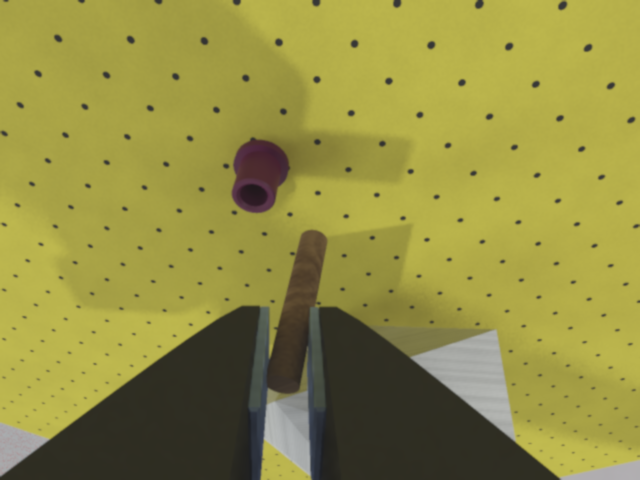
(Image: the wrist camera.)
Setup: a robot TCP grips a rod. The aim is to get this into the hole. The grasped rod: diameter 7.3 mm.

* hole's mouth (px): (253, 197)
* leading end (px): (313, 239)
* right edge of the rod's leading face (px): (327, 242)
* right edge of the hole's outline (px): (267, 199)
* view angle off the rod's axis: 46 degrees
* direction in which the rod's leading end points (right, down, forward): [0.14, -0.70, 0.70]
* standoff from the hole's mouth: 8.5 mm
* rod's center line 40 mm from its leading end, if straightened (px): (300, 378)
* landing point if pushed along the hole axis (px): (315, 218)
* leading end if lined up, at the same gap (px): (247, 218)

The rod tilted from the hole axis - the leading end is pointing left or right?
right

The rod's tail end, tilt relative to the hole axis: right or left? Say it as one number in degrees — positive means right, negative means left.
-5

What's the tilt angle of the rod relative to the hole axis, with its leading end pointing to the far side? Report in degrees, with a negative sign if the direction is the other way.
-2

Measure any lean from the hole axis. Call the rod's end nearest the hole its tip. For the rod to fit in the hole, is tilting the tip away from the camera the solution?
Yes

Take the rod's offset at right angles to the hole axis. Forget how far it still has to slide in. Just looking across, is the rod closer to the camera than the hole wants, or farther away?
farther away

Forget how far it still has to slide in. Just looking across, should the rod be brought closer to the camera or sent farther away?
closer
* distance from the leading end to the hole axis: 18.0 mm
